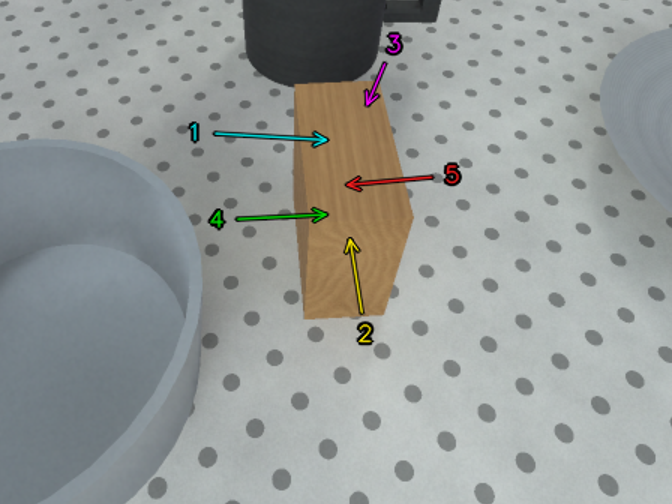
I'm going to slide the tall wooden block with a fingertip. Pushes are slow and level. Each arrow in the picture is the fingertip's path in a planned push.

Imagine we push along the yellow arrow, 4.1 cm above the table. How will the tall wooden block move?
It slides along with almost no turn.
